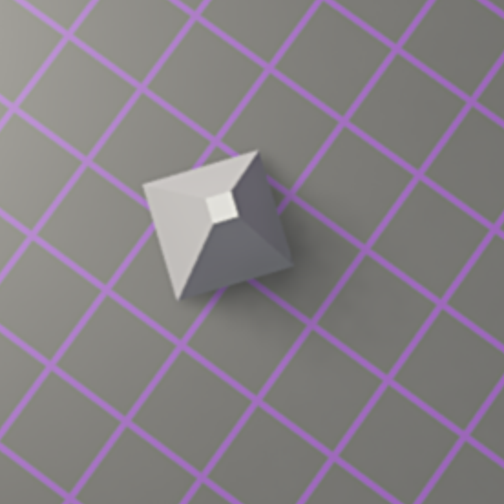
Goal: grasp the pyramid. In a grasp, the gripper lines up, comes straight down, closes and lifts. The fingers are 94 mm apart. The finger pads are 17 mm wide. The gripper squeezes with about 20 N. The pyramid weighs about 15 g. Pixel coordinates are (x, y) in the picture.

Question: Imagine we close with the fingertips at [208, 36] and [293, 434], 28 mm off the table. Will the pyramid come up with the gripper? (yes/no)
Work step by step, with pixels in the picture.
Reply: Way in: clear.
The fingers overlap it by 16 mm from their tips.
Width at the pads: 14 mm
Once gripped, the pads press on it about 15° from head-on.
Weight: about 15 g
Center of mass: [219, 220], 3 mm horizontally from the middle of where it's gripped
The pads can hold that.
Answer: yes
